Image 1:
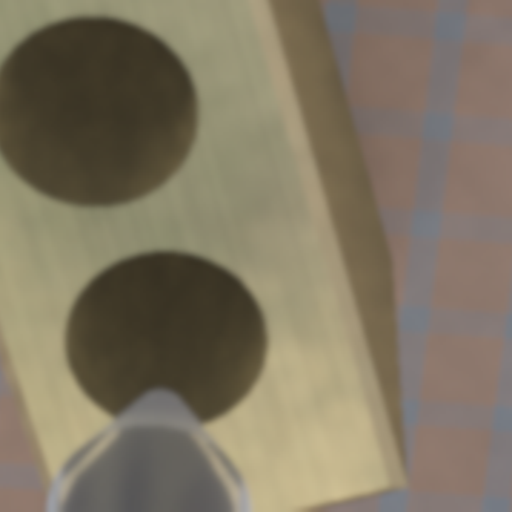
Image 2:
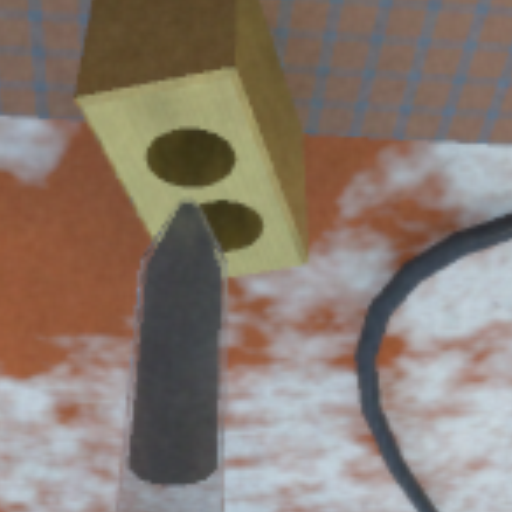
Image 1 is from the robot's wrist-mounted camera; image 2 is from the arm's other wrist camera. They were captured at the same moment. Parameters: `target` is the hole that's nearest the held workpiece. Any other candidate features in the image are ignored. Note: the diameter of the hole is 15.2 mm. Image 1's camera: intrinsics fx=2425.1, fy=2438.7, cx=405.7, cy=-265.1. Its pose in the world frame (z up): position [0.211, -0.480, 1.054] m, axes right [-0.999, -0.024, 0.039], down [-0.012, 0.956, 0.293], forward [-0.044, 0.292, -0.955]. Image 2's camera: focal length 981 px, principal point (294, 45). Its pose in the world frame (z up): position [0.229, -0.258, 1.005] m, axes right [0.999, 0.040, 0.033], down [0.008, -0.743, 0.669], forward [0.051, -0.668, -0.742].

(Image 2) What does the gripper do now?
It's lined up and straight, so push it straight in.
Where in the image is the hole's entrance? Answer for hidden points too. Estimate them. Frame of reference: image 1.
(166, 341)
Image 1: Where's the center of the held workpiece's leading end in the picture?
(160, 411)
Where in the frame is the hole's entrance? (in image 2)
(191, 158)
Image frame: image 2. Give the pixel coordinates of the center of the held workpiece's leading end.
(187, 204)
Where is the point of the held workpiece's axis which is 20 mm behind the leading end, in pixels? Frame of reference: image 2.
(181, 312)
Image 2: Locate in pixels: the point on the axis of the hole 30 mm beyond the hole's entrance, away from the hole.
(181, 313)
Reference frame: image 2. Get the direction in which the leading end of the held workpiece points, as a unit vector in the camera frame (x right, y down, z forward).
[-0.04, -0.67, 0.74]
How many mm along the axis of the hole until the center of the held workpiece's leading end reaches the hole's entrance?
9.6 mm
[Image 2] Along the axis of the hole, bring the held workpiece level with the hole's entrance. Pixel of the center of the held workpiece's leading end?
(190, 159)
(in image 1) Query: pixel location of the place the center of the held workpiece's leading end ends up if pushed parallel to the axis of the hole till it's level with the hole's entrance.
(167, 338)
